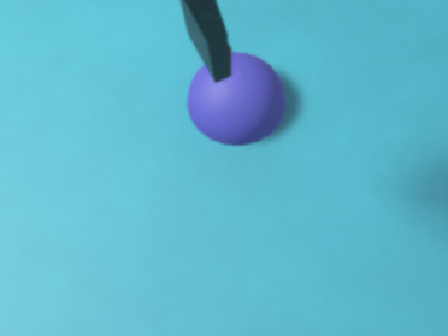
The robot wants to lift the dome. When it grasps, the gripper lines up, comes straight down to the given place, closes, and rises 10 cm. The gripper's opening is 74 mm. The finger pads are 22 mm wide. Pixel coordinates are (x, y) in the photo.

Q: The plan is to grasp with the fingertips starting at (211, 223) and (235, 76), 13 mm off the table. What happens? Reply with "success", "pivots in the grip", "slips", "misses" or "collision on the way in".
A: collision on the way in
